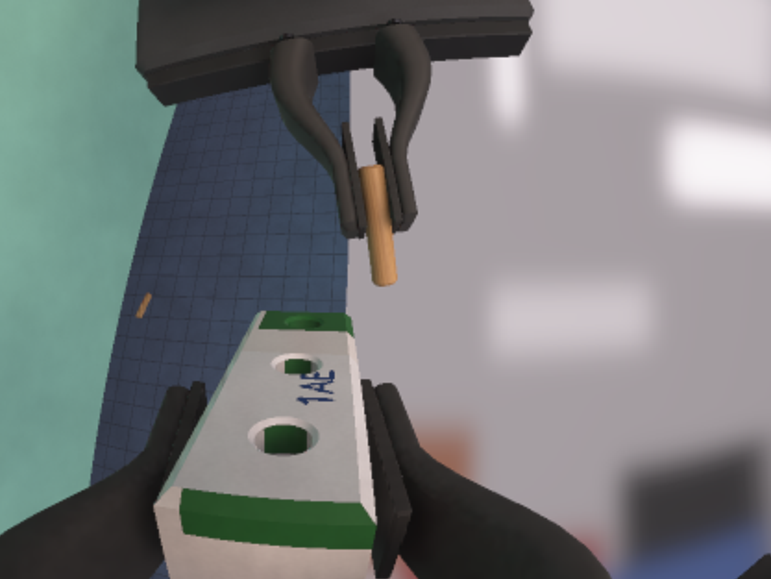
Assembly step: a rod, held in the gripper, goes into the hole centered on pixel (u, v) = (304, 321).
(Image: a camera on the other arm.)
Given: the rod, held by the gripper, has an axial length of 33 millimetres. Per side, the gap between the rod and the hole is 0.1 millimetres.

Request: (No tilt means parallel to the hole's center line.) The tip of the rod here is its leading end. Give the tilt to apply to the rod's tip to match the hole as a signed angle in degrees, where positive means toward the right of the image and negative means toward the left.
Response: -9°

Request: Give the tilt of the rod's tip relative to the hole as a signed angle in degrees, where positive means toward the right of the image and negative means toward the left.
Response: +9°

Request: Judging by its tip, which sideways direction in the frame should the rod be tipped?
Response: Left

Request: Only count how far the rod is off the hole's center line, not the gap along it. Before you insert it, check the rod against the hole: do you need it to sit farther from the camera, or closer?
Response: Closer

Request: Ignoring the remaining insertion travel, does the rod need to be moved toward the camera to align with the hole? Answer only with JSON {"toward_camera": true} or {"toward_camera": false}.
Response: {"toward_camera": true}

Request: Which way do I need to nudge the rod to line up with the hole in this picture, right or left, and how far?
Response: Left, 20.0 mm

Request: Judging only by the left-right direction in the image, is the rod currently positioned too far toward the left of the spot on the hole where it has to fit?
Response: No
